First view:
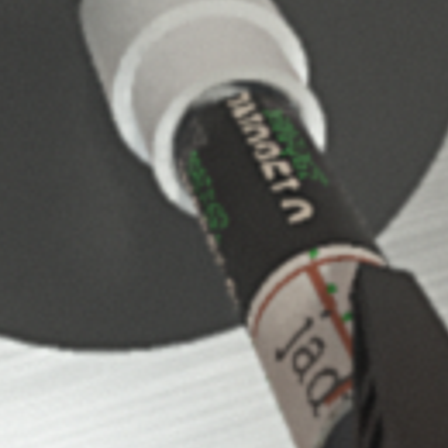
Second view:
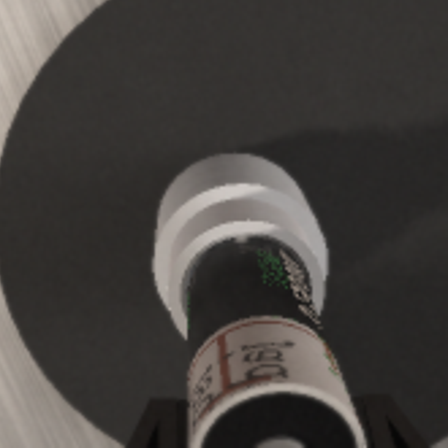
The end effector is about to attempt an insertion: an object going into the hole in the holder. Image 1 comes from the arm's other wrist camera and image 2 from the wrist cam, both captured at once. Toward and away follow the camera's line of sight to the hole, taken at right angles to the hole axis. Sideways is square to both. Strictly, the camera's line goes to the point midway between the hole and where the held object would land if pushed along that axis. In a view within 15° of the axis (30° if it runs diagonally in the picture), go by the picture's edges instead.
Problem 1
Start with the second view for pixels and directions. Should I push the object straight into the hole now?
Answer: Yes. It's lined up and straight, so push it straight in.

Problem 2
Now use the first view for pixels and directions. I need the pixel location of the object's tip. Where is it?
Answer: (243, 150)

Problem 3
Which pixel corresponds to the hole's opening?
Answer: (239, 145)

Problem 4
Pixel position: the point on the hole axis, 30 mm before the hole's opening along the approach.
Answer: (319, 301)

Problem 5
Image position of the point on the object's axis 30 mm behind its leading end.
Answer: (323, 308)

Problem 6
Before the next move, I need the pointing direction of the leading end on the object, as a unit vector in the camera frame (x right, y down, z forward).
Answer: [-0.24, -0.44, 0.86]

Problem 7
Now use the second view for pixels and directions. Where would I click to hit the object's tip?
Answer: (246, 295)

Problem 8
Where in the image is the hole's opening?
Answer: (246, 293)

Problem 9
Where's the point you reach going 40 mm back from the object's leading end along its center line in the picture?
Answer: (269, 416)

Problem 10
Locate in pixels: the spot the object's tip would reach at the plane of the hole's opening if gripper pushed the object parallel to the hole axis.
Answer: (246, 292)

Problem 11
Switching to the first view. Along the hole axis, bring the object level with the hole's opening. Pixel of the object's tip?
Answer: (240, 145)
